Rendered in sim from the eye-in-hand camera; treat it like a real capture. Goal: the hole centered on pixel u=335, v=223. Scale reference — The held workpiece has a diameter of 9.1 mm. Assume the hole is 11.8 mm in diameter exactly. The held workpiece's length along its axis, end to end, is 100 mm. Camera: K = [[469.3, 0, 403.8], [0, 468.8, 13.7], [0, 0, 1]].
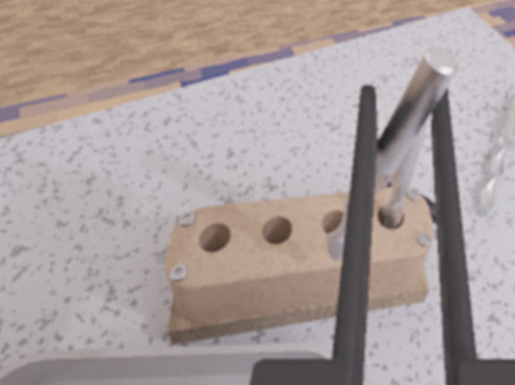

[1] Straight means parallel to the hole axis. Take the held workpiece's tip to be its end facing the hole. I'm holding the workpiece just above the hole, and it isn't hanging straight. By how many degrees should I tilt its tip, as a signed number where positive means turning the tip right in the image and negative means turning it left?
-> 11.8°

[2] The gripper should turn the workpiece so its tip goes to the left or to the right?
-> So the tip goes to the right.

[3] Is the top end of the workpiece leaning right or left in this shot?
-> Right.

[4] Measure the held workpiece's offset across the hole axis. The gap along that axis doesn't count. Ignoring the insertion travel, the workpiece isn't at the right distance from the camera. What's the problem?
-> It's too close to the camera.

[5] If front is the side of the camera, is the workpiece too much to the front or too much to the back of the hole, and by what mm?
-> Too much to the front, 17.7 mm.

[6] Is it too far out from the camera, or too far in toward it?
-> Too far in toward the camera, 17.7 mm.
